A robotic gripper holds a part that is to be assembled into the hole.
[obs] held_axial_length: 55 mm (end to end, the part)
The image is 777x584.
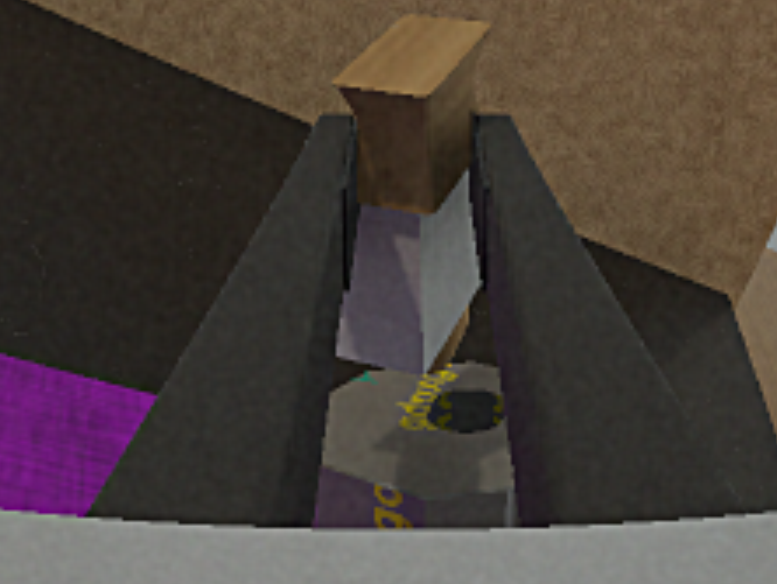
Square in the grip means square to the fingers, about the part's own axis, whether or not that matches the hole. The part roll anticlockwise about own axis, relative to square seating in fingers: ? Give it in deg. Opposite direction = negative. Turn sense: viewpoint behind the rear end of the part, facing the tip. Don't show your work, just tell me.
-22.4
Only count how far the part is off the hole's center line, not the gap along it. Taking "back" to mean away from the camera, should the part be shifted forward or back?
forward
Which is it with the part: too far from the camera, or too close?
Too far from the camera, 2 mm.
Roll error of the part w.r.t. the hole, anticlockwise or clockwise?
Clockwise
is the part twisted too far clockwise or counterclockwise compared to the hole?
clockwise
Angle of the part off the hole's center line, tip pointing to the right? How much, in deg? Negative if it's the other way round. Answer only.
2.2
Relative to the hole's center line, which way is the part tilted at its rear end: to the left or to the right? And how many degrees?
Left, 2.2°
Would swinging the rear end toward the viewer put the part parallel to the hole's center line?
No
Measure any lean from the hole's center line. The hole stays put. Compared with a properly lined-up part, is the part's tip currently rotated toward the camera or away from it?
The tip is rotated 16.5° away from the camera.
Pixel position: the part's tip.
(431, 356)
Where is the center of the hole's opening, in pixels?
(467, 410)
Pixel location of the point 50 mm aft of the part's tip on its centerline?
(417, 86)
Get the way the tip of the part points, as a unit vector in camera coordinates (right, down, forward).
[0.05, 0.92, 0.39]
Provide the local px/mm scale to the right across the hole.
6.0
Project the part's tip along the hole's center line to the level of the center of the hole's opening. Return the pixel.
(431, 404)
